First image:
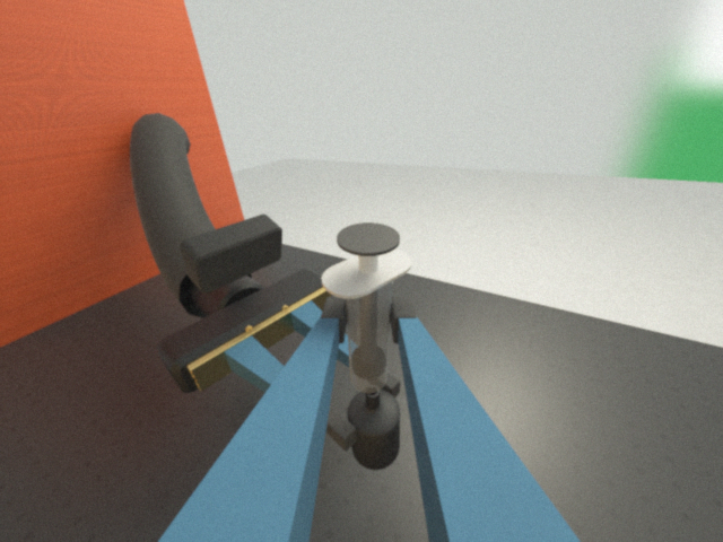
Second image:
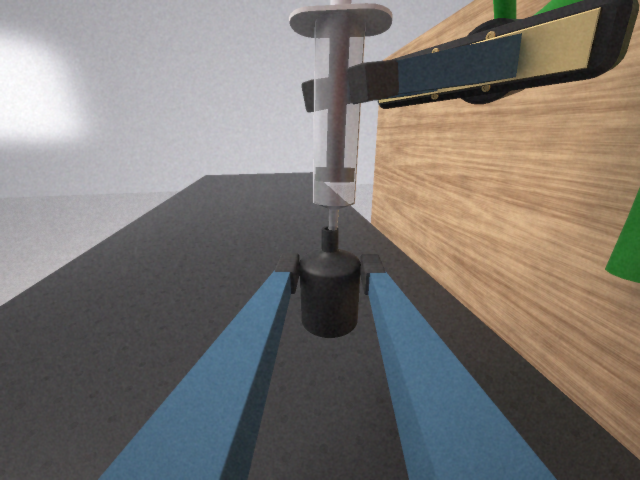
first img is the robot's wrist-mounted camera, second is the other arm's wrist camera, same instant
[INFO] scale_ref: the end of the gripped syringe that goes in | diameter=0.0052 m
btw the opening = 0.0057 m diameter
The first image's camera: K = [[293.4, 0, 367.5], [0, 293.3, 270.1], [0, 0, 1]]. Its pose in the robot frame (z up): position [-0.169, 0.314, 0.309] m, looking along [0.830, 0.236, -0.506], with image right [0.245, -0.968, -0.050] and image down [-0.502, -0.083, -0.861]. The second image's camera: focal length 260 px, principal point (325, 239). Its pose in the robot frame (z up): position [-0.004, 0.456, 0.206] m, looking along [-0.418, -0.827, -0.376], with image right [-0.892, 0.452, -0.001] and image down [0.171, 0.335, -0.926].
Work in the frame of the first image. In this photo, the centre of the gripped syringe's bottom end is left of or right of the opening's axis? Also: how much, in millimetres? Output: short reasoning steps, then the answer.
Tip at (368, 390), opening at (372, 391)
Gap along the axis ≈ 0.3 mm
Pushed straight in, it lands at (368, 391)
Its miss has a component of 3.7 px left
Scale that way ≈ 1.71 px/mm
Offset = 3.7 / 1.71 = 2.2 mm
So: Left, 2.2 mm
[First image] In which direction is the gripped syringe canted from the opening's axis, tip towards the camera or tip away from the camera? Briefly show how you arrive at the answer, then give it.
Tip at (368, 390)
50 mm back along its center line: (368, 330)
If it were straight, that would be at (364, 325)
The difference has a component of 5.3 px towards the camera
At about 1.37 px/mm, that's 5.3 / 1.37 = 3.9 mm
Its top leans asin(3.9 / 50) = 4° that way, so its tip points away from the camera
So: Away
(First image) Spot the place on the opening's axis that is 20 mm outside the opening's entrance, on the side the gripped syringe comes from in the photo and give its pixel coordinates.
(370, 367)
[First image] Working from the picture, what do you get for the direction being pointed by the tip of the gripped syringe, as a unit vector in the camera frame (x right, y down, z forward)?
[0.00, 0.82, 0.57]
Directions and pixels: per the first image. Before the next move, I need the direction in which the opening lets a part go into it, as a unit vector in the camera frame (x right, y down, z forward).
[0.05, 0.86, 0.51]
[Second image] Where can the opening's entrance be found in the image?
(330, 228)
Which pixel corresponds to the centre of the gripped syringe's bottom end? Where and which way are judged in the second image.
(332, 229)
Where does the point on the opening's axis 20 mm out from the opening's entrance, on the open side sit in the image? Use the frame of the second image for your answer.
(330, 189)
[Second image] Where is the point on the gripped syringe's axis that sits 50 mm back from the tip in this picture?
(336, 119)
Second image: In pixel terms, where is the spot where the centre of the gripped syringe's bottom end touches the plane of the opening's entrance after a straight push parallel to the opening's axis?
(332, 229)
